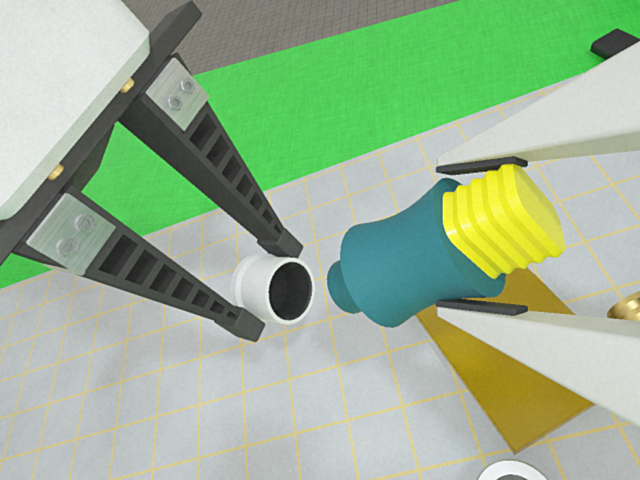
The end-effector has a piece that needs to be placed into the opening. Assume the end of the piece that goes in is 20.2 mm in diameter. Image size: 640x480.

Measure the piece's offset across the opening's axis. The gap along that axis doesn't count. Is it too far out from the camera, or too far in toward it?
Too far in toward the camera, 3 mm.

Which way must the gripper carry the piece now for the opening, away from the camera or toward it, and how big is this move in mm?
Away from the camera, 3 mm.

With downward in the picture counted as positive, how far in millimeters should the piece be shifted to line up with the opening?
+4 mm

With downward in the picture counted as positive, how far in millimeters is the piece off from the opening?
-4 mm

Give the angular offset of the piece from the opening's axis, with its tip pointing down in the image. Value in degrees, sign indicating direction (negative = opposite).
21.2

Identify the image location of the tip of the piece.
(345, 287)

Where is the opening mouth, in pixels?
(291, 291)

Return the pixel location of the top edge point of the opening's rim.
(294, 263)

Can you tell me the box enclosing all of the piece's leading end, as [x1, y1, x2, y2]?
[326, 262, 363, 313]

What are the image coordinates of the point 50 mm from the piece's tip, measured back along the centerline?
(467, 237)

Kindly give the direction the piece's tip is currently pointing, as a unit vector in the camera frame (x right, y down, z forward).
[-0.67, 0.36, 0.64]

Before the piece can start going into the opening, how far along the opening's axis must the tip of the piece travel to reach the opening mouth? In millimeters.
32 mm

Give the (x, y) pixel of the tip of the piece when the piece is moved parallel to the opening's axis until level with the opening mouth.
(287, 281)
